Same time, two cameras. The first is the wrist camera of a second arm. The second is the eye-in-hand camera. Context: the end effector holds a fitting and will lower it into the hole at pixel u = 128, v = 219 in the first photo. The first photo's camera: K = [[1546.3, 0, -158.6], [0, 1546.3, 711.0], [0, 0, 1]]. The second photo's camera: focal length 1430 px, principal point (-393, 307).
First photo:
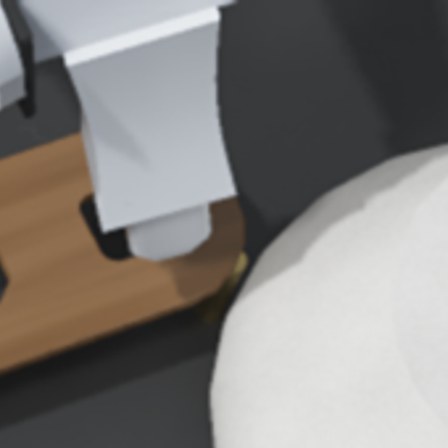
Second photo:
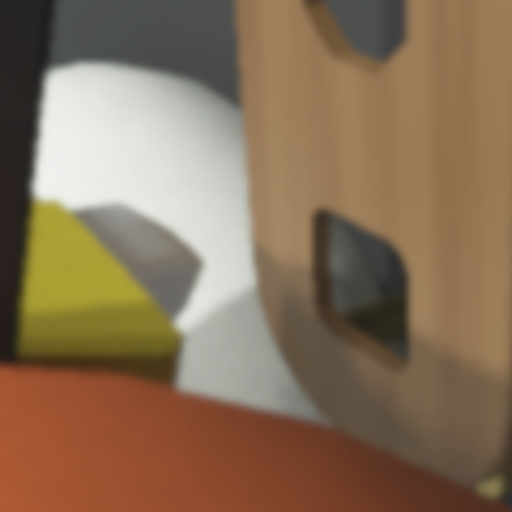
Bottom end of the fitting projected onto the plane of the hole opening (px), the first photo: (154, 280)
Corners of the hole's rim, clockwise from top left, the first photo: (72, 199), (147, 173), (183, 239), (108, 266)
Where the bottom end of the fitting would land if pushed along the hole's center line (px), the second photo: (278, 233)
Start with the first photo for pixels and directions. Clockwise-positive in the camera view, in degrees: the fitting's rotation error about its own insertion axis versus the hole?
15°
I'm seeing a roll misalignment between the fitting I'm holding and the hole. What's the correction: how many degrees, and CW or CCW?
15° CCW
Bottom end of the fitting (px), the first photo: (169, 239)
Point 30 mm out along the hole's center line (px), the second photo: (76, 384)
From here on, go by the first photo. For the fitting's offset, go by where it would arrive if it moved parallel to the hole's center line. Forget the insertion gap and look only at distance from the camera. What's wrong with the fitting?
Too close to the camera.
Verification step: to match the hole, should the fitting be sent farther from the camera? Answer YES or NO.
YES
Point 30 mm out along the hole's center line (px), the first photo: (163, 102)
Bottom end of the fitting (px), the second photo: (173, 268)
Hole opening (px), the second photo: (358, 288)
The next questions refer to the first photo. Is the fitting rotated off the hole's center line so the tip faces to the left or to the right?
Right
